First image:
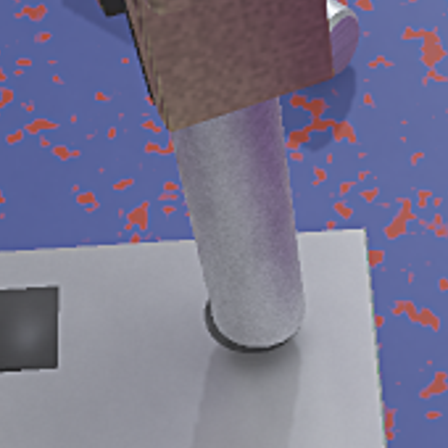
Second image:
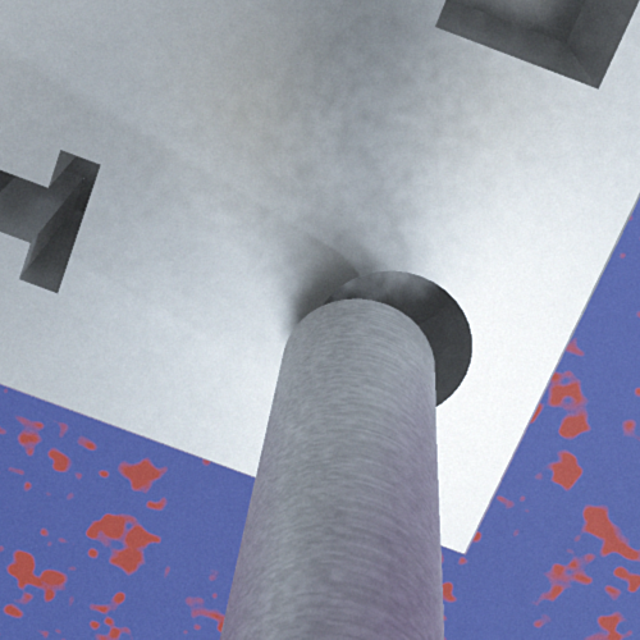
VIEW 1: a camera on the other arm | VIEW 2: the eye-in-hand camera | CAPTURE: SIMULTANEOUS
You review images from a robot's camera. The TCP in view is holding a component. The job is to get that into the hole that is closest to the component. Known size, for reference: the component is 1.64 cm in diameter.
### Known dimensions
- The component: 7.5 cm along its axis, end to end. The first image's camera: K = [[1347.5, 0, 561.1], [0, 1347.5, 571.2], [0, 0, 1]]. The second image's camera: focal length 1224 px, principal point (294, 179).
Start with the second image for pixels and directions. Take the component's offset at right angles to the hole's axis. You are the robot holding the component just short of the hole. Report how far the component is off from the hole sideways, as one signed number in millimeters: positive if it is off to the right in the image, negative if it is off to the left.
-3.5 mm
